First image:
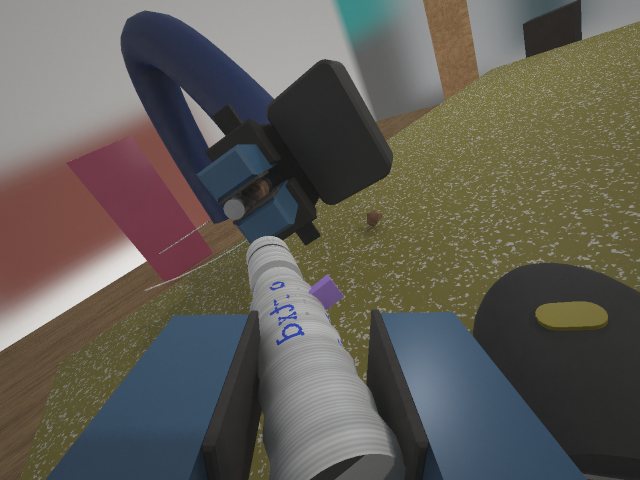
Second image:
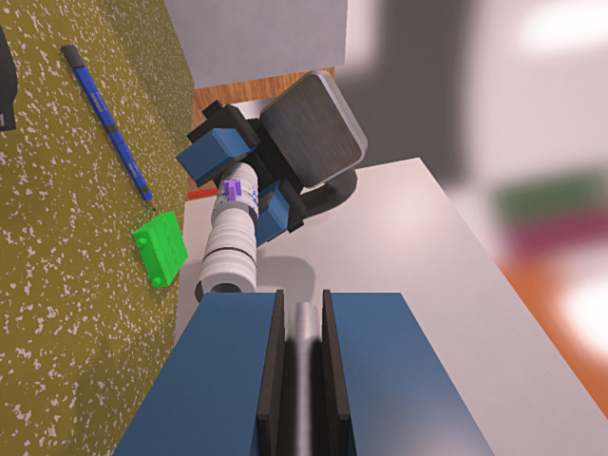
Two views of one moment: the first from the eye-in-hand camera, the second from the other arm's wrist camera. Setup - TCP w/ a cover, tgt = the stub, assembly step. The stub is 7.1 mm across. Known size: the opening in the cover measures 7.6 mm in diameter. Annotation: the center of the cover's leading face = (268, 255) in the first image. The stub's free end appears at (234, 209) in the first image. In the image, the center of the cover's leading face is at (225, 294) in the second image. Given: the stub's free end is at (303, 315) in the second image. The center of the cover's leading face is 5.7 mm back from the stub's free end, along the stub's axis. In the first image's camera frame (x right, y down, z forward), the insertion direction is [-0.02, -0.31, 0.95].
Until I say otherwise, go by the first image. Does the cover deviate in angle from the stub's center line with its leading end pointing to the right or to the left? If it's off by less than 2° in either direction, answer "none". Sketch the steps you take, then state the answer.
Leading end at (268, 255)
50 mm back along its center line: (299, 354)
If it were straight, that would be at (227, 360)
The difference has a component of 71.1 px to the right
At about 5.68 px/mm, that's 71.1 / 5.68 = 12.5 mm
Its rear end leans asin(12.5 / 50) = 14° that way, so its leading end points to the left
Answer: Left
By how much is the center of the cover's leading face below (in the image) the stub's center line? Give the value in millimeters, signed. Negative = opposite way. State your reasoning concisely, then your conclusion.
Leading end at (268, 255), stub at (234, 209)
Gap along the axis ≈ 5.7 mm
Pushed straight on, it lands at (270, 250)
Its miss has a component of 40.7 px toward the bottom of the picture
Scale that way ≈ 2.77 px/mm
Offset = 40.7 / 2.77 = 14.7 mm
Answer: 14.7
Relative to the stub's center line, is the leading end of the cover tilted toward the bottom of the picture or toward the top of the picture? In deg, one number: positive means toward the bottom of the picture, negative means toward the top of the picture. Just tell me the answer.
0
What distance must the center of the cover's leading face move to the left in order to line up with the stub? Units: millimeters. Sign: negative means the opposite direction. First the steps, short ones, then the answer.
Leading end at (268, 255), stub at (234, 209)
Gap along the axis ≈ 5.7 mm
Pushed straight on, it lands at (270, 250)
Its miss has a component of 33.3 px to the right
Scale that way ≈ 2.89 px/mm
Offset = 33.3 / 2.89 = 11.5 mm
Answer: 11.5
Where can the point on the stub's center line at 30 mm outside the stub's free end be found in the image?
(202, 236)
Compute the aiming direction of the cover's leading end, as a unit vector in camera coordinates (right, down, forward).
[-0.27, -0.30, 0.91]
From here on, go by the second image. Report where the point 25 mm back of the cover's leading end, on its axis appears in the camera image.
(233, 236)
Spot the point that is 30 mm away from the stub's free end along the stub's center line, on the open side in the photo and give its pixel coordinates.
(303, 255)
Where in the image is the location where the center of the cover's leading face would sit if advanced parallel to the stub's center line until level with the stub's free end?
(219, 309)
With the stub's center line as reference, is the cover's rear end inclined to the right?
No
